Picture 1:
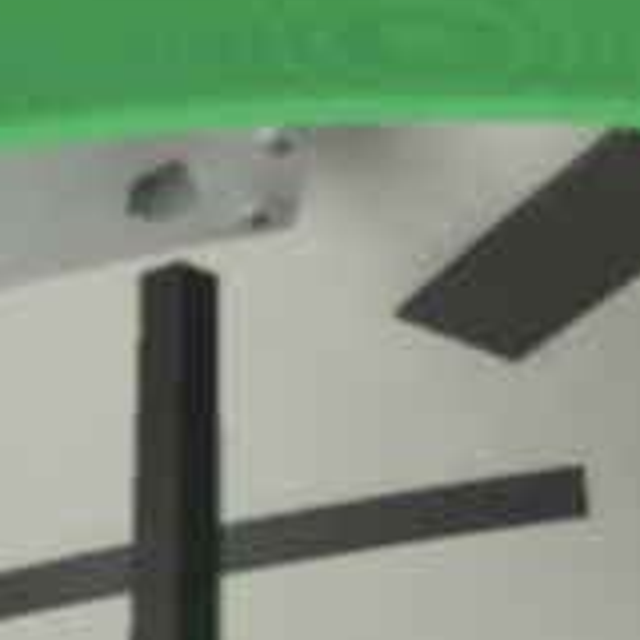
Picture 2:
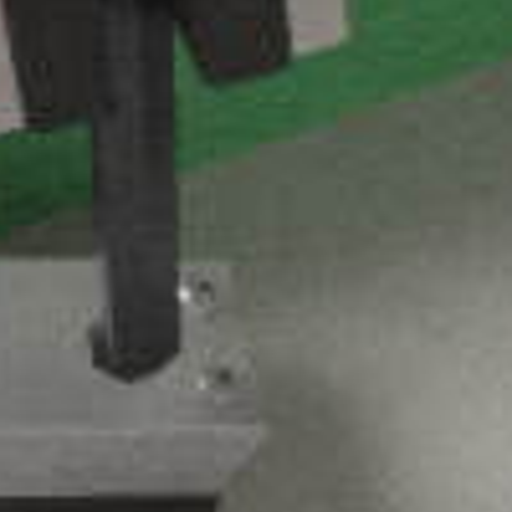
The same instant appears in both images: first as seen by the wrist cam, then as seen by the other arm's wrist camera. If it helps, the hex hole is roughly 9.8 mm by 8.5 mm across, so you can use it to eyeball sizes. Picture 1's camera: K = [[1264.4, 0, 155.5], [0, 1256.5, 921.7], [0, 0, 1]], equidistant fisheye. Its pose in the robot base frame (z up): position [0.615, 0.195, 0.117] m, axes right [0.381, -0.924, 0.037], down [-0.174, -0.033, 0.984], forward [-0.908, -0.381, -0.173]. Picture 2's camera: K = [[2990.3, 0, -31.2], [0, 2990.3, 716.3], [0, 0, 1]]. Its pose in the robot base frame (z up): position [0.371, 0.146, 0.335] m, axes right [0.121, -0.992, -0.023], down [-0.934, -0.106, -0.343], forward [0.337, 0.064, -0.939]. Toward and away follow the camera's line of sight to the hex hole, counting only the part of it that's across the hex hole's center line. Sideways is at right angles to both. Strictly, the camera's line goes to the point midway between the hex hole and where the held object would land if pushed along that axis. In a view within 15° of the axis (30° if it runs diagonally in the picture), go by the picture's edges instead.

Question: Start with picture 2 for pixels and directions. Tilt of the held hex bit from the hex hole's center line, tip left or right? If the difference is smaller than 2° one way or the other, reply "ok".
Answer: Right
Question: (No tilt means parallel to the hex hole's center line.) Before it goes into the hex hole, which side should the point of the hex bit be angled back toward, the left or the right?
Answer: It should be angled back toward the left.
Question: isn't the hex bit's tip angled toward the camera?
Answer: no
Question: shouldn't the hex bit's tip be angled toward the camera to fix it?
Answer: yes
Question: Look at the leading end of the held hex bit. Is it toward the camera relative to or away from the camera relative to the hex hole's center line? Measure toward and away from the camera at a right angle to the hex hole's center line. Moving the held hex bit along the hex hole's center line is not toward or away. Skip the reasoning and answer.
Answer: Toward
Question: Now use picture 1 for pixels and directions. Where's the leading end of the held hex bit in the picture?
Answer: (178, 283)
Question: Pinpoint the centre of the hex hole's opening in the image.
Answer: (168, 191)
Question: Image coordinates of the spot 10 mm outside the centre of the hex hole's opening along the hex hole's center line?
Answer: (206, 262)
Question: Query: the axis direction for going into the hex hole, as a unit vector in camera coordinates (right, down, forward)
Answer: [-0.35, -0.93, 0.13]
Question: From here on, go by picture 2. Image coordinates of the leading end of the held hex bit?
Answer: (143, 345)
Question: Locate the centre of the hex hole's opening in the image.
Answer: (124, 347)
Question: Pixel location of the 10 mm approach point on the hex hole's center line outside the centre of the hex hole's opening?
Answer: (154, 303)
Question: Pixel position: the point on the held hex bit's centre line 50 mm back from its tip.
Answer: (130, 103)
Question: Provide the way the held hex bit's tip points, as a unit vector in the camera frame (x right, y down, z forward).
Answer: [0.08, 0.34, 0.94]
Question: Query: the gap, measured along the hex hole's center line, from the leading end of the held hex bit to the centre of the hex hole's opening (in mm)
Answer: 8.6 mm
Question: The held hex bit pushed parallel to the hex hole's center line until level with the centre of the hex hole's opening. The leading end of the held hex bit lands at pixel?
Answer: (117, 381)
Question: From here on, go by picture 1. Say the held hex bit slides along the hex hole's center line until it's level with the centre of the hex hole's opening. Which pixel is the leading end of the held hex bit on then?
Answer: (147, 223)
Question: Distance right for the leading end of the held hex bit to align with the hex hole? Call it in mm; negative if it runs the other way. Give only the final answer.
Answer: 3.3
